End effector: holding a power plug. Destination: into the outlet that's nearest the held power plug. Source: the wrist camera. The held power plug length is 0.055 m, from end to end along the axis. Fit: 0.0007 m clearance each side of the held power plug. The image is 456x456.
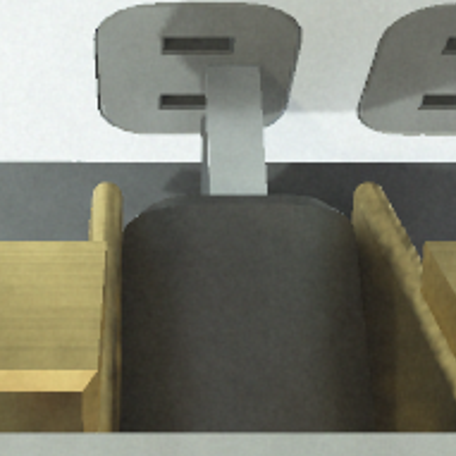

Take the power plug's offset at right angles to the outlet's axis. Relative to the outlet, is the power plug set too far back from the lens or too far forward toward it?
Too far back from the lens, 4 mm.
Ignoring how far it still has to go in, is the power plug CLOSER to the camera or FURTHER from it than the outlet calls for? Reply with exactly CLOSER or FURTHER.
FURTHER
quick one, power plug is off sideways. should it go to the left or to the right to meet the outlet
to the left
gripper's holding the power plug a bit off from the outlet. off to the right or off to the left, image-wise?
to the right
